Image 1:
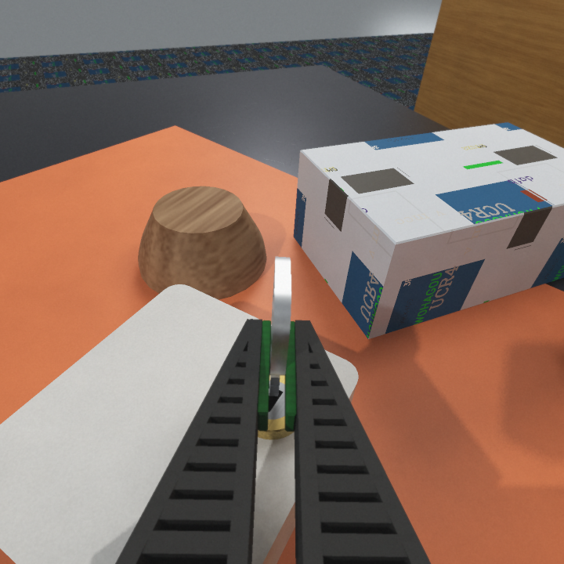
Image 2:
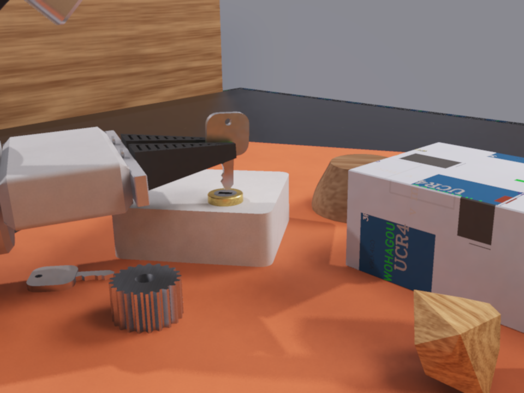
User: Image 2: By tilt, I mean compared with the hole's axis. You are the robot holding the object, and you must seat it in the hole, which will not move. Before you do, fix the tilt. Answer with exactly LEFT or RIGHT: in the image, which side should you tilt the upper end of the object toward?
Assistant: LEFT

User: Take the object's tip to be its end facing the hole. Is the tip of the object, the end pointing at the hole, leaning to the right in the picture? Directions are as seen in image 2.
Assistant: No

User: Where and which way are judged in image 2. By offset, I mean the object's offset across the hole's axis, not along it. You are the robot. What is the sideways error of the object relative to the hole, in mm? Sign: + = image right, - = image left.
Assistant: +0.9 mm

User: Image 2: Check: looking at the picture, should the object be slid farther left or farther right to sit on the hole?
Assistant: Farther left

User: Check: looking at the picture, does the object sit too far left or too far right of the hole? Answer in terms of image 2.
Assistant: Too far right
